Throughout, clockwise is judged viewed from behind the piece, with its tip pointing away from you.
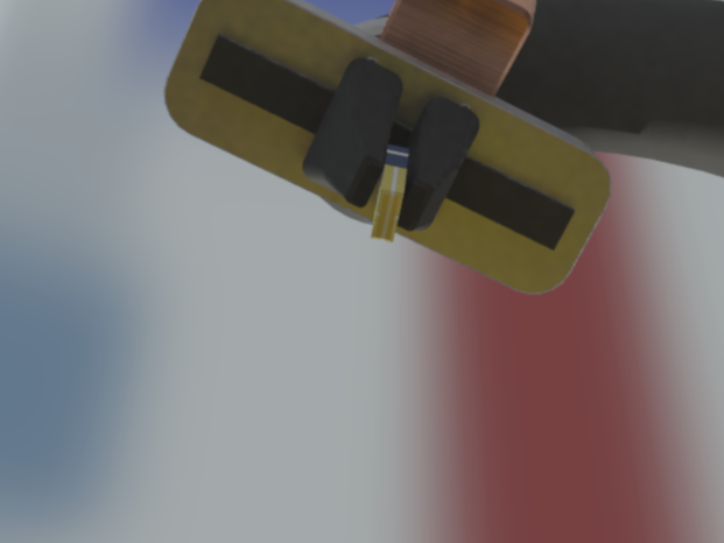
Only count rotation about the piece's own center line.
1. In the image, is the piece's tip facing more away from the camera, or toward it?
Toward

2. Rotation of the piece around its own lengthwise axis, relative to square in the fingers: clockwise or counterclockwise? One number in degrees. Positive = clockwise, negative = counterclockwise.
14

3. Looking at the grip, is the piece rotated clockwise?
Yes
